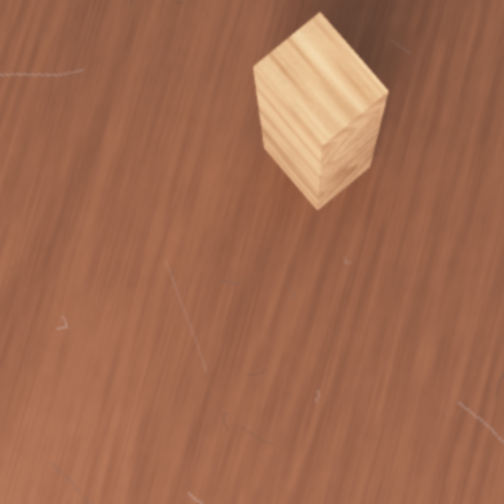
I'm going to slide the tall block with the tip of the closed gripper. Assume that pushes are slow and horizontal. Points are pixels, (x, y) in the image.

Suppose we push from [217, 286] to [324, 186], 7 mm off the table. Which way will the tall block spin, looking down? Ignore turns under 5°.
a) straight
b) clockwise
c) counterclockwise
c
